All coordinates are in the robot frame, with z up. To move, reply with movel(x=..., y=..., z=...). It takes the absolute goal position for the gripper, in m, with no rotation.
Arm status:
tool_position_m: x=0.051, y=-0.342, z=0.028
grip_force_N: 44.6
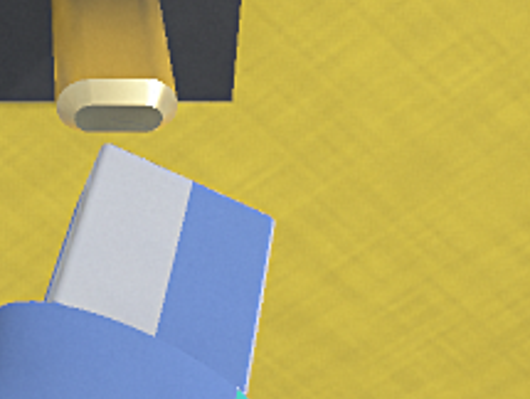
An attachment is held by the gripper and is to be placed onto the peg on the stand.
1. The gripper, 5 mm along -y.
movel(x=0.051, y=-0.347, z=0.028)
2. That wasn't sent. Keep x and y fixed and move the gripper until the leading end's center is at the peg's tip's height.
movel(x=0.051, y=-0.342, z=0.020)
